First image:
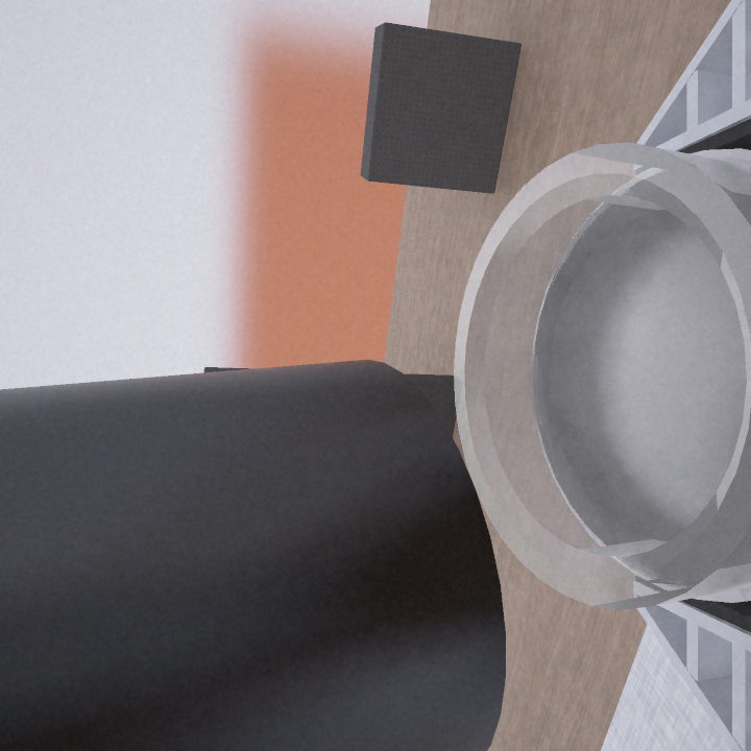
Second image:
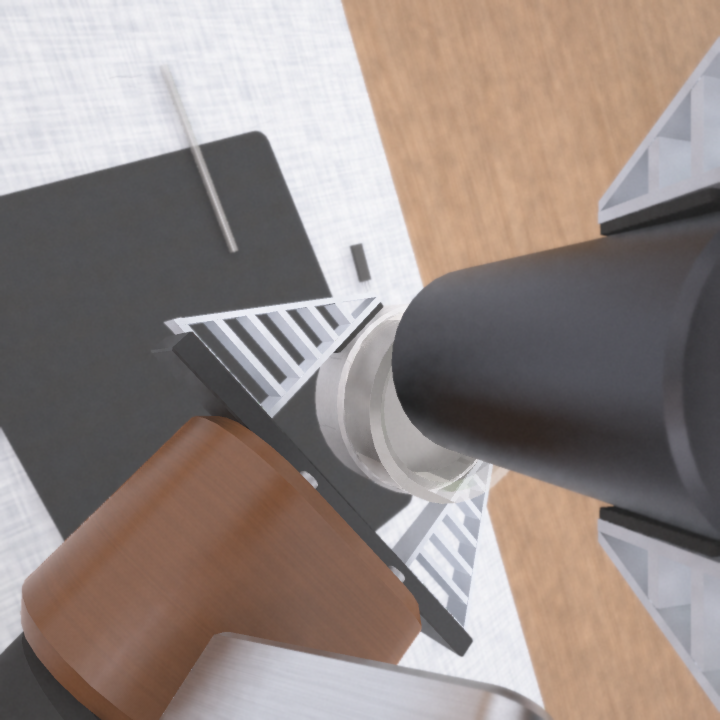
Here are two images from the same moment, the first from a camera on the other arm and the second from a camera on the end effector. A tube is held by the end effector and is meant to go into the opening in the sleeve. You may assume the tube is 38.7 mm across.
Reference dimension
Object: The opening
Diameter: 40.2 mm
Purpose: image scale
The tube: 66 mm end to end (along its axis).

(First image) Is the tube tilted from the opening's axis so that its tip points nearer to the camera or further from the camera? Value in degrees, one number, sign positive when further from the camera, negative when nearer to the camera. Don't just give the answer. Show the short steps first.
If it were straight, the tube would be seen about 67° from end-on
It's seen about 66° from end-on
Its rear end leans 67 - 66 = 1° nearer to the camera, so its tip points further from the camera
Answer: 1

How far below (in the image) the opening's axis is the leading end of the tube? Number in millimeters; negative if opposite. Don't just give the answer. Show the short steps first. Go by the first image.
Tip at [381, 556], opening at [567, 376]
Gap along the axis ≈ 23.3 mm
Pushed straight in, it lands at [569, 531]
Its miss has a component of 155.7 px toward the bottom of the picture
Scale that way ≈ 8.93 px/mm
Offset = 155.7 / 8.93 = 17.4 mm
Answer: 17.4

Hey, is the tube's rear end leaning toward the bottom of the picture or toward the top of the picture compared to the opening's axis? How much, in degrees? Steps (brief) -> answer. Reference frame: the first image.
Tip at [381, 556]
30 mm back along its center line: [35, 638]
If it were straight, that would be at [34, 600]
The difference has a component of 35.6 px toward the bottom of the picture
At about 13.38 px/mm, that's 35.6 / 13.38 = 2.7 mm
Its rear end leans asin(2.7 / 30) = 5° that way, so its tip points toward the top of the picture
Answer: Down, 5°
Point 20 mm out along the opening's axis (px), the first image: [409, 376]
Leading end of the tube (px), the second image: [476, 360]
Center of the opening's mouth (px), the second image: [457, 405]
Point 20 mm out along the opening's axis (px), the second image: [509, 416]
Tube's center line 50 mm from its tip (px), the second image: [679, 371]
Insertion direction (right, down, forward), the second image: [-0.44, -0.05, 0.90]
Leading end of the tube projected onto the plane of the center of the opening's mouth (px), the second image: [418, 355]

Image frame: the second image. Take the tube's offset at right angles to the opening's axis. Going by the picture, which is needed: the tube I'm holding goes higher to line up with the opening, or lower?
lower

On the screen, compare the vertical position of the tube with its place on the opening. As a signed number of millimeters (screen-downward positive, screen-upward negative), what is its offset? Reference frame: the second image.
-10.9 mm
